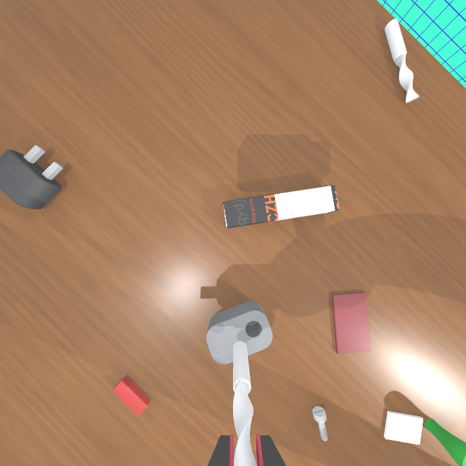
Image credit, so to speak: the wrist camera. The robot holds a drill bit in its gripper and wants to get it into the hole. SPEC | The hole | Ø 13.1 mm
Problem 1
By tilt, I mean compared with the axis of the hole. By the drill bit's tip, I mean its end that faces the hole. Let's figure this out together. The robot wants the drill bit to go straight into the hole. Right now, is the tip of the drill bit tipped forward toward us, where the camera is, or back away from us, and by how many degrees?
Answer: Forward toward us, 2 degrees.
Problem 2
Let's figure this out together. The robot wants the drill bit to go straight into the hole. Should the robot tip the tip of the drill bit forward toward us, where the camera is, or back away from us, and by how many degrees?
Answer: Back away from us, 2 degrees.
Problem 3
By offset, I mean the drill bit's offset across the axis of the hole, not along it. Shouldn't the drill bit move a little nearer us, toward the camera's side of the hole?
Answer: Yes
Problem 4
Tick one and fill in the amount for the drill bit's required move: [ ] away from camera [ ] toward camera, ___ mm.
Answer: Toward camera, 5 mm
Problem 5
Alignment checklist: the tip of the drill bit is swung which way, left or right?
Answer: right
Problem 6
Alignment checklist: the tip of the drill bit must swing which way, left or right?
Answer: left
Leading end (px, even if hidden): (240, 347)
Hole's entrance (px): (253, 329)
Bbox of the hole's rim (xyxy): [245, 321, 261, 337]
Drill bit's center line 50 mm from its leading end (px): (243, 411)
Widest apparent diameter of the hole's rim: 16 px
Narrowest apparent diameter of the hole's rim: 16 px
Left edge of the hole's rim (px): (245, 331)
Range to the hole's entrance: 17.0 cm
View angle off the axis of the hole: 27 degrees
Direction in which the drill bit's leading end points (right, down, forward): [0.00, 0.00, 1.00]
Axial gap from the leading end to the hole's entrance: 10 mm
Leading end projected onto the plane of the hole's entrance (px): (239, 339)
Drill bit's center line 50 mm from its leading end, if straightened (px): (247, 407)
